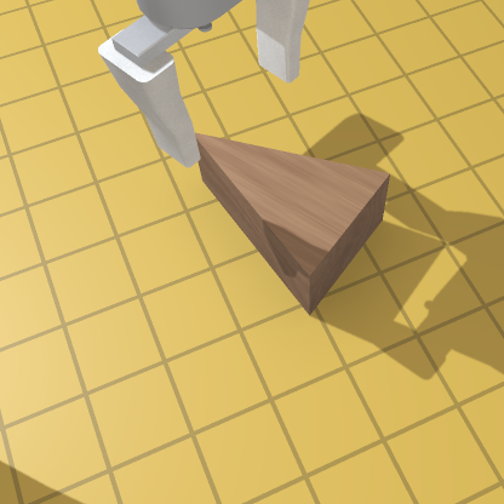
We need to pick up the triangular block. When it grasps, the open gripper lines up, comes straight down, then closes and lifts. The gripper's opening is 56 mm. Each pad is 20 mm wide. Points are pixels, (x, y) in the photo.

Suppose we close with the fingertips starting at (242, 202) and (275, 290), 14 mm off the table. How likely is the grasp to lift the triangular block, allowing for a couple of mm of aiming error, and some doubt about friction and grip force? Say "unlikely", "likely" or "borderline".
unlikely
